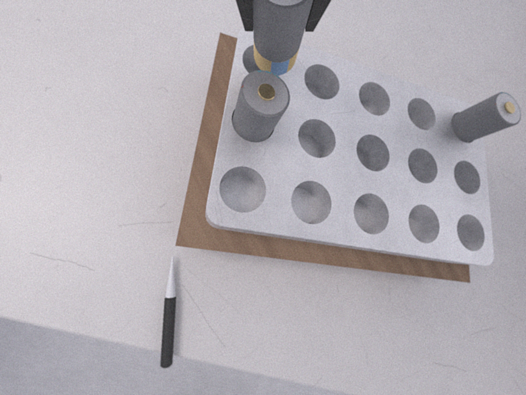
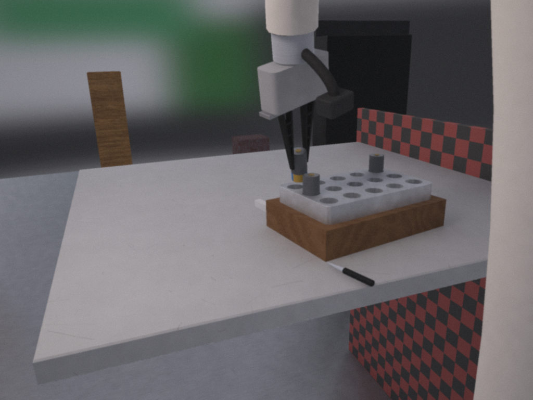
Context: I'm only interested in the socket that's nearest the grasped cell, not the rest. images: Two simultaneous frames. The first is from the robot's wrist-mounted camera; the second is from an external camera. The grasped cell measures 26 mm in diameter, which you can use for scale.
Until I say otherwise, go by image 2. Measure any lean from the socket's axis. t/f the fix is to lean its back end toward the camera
false
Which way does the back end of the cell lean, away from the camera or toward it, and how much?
Toward the camera, 17.1 degrees.
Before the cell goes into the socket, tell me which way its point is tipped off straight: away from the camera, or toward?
Away
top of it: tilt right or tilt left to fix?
right
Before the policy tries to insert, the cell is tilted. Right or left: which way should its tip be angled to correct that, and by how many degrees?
Left, 2.4 degrees
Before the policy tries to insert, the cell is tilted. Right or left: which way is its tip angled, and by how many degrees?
Right, 2.4 degrees
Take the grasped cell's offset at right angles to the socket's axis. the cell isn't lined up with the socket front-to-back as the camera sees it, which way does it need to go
back, away from the camera
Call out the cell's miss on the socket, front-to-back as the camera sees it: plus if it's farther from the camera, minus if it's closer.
-1.6 mm
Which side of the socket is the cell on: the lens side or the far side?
the lens side
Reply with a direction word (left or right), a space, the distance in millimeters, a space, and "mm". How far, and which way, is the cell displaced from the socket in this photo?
right 6.9 mm
